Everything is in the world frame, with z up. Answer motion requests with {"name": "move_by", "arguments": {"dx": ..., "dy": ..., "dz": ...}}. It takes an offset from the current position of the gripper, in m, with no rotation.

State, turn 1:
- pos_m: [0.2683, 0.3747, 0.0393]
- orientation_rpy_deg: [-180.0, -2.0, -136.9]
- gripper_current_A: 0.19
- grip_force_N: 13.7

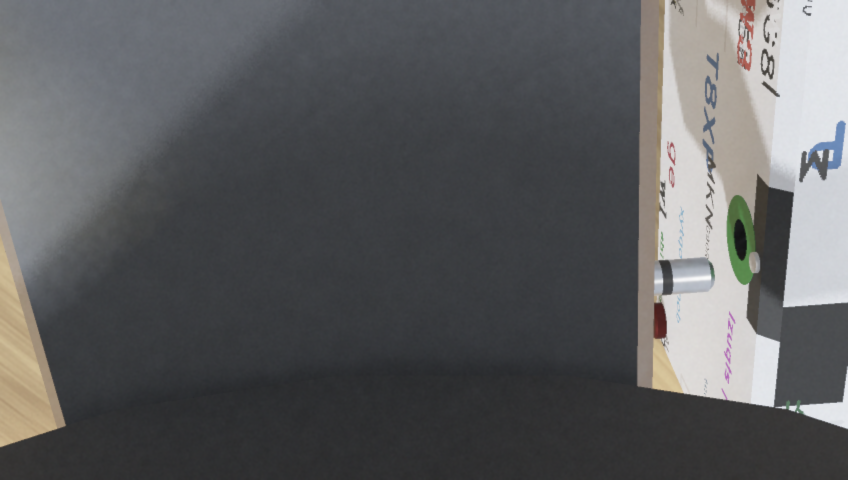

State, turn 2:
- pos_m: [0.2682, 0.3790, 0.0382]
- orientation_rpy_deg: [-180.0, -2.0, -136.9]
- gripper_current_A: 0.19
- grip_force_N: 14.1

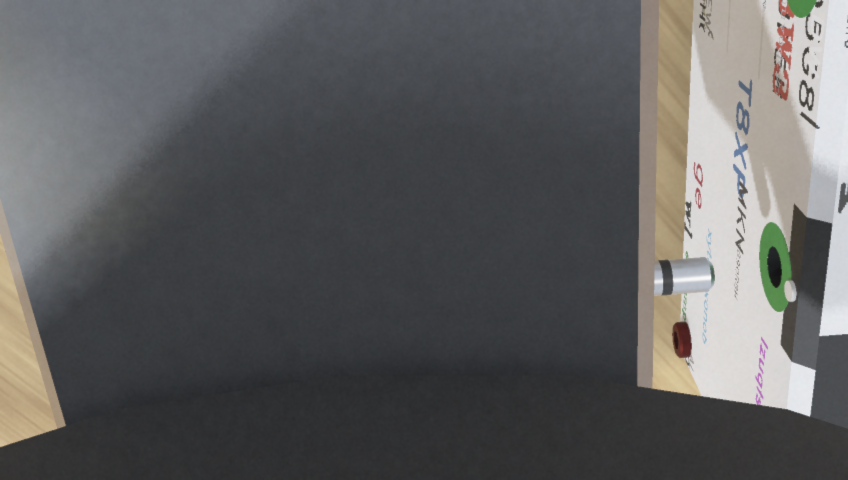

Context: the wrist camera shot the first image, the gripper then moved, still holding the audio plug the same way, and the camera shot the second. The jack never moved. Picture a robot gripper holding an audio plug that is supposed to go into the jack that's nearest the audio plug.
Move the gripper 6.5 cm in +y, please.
{"name": "move_by", "arguments": {"dx": 0.0000, "dy": 0.0650, "dz": 0.0000}}

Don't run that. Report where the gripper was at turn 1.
[0.2683, 0.3747, 0.0393]

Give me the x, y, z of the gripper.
[0.2682, 0.3790, 0.0382]

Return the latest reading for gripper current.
0.19 A
